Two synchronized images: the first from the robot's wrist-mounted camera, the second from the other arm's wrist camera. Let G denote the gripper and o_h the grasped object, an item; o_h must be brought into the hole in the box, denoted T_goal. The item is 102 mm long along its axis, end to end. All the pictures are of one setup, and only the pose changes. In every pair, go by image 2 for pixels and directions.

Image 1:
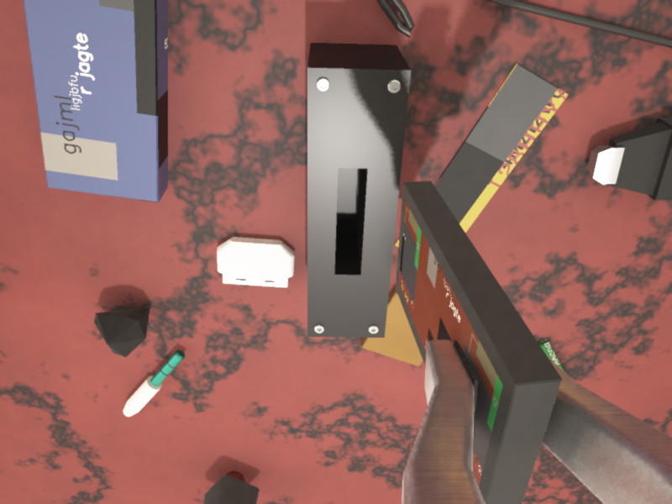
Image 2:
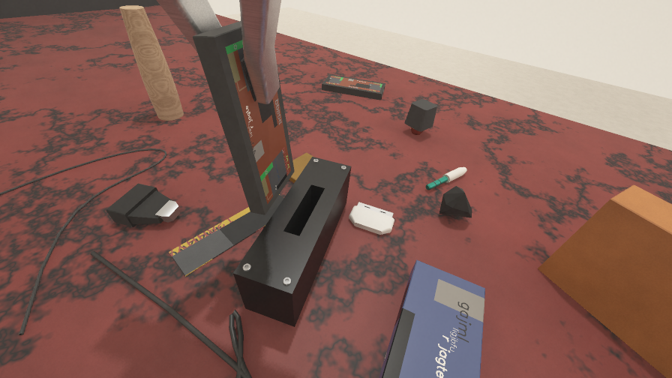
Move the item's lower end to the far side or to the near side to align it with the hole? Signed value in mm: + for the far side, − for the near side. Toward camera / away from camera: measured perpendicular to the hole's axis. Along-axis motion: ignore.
-11.8
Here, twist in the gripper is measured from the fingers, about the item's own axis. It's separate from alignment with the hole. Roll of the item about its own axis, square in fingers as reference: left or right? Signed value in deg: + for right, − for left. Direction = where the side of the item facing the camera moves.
0
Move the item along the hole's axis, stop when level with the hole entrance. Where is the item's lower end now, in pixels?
[275, 198]
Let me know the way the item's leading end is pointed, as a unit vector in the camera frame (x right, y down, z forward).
[0.04, 0.77, 0.64]

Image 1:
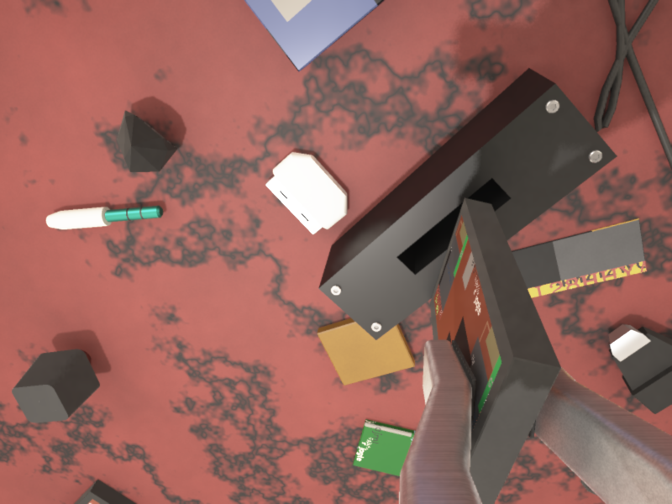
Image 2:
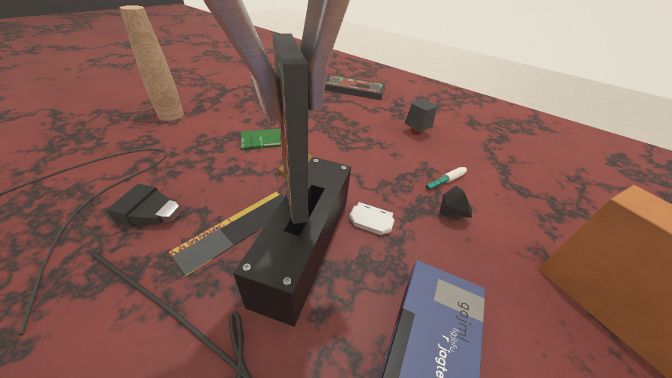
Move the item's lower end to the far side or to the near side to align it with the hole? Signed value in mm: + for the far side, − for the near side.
-9.2
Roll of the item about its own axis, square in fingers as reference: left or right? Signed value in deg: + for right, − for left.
-11
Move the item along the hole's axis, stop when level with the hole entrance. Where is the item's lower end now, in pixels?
[295, 199]
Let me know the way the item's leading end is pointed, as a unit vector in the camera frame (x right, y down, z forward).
[-0.07, 0.74, 0.67]

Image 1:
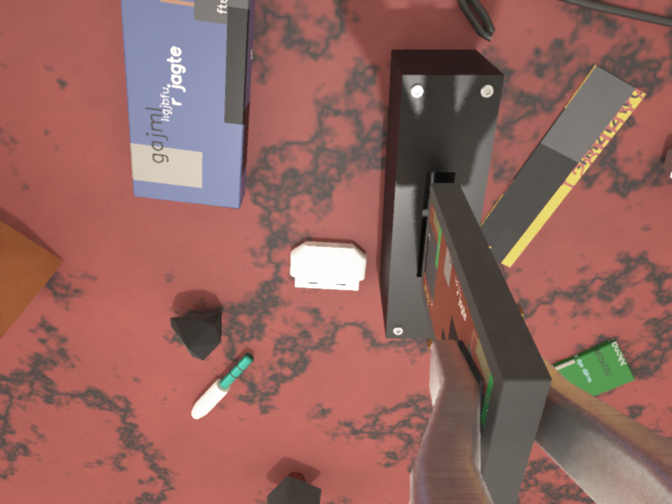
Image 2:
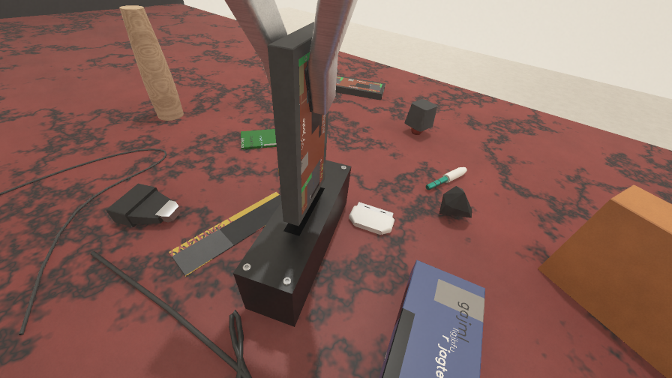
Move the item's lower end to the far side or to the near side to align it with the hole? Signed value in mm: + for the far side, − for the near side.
0.0
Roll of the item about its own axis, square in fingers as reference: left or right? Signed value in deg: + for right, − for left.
0
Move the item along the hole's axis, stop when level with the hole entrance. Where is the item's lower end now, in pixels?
[305, 207]
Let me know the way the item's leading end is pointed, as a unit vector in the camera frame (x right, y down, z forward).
[-0.07, 0.74, 0.67]

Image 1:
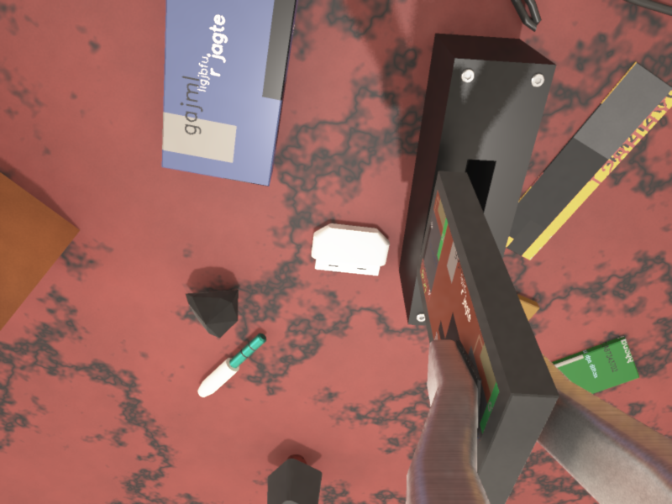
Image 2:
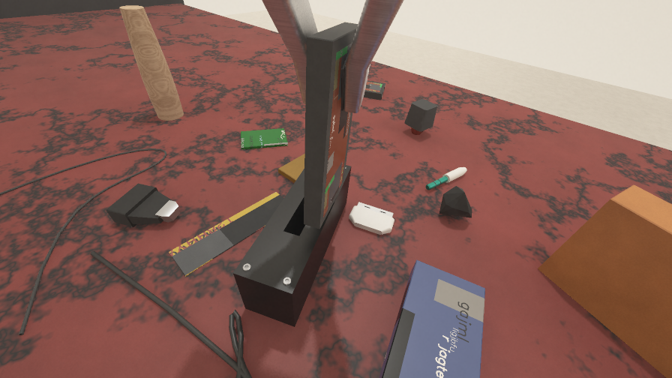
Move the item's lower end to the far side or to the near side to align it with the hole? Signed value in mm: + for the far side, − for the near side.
5.4
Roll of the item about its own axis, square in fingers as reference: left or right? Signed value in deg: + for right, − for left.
-4
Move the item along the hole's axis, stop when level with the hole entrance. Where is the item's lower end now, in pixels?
[324, 213]
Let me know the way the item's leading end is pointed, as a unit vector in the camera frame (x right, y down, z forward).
[-0.09, 0.77, 0.63]
